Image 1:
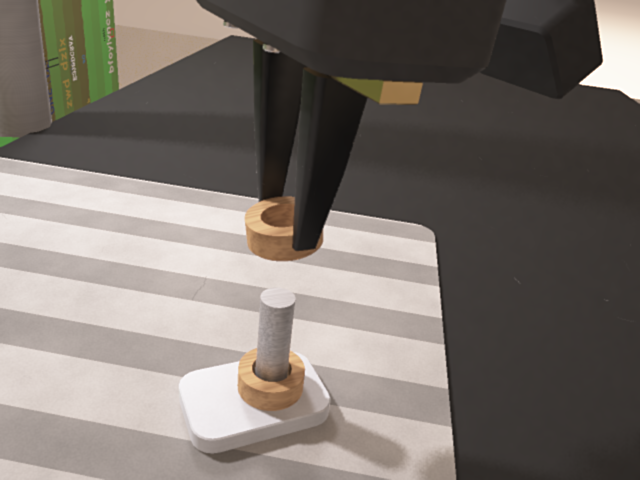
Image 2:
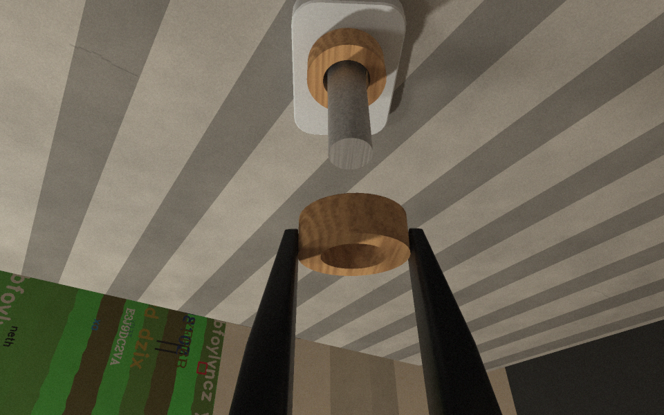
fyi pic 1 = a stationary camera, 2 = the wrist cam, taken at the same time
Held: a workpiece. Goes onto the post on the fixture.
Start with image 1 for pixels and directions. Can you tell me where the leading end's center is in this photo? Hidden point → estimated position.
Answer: (285, 240)
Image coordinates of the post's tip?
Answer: (278, 297)
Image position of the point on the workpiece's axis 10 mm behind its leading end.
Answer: (283, 216)
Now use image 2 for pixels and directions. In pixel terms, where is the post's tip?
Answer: (350, 154)
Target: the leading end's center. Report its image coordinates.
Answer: (352, 219)
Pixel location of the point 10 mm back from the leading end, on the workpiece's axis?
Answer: (353, 255)
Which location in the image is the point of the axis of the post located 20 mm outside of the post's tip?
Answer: (353, 207)
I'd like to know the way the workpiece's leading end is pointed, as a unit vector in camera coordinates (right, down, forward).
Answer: [-0.01, -0.88, 0.48]
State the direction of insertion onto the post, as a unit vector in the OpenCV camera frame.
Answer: [-0.01, -0.80, 0.60]
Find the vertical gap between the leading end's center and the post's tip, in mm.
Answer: 25
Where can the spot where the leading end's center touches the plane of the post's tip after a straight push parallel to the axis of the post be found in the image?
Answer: (349, 151)
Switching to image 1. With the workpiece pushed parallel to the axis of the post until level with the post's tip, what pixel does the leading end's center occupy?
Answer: (280, 296)
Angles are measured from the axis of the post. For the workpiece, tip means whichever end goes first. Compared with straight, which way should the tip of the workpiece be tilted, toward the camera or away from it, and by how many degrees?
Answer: Toward the camera, 4°
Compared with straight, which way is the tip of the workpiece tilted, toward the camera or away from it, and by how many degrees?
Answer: Away from the camera, 4°
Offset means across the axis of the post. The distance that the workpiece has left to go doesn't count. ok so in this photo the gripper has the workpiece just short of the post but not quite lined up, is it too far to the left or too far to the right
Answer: too far to the right
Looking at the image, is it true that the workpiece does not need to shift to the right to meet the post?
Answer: Yes
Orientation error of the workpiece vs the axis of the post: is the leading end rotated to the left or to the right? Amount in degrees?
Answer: 8° right
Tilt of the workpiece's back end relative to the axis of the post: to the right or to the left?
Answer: left
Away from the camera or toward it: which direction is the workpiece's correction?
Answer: Toward the camera.
